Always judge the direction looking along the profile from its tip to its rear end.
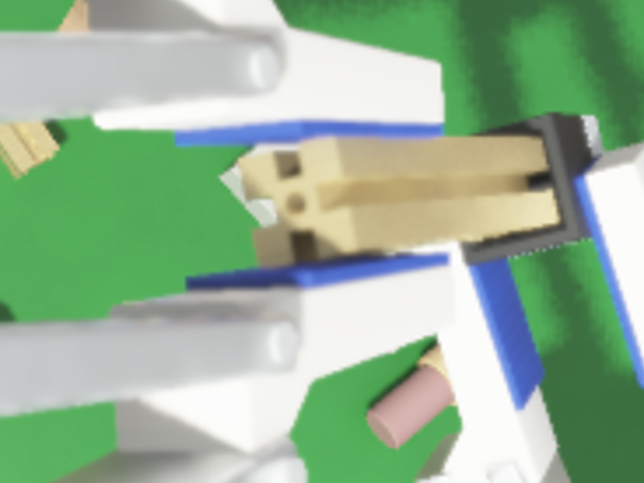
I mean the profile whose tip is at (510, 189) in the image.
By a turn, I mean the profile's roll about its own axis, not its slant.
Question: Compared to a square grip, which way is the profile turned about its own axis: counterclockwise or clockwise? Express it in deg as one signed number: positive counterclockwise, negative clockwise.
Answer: -8
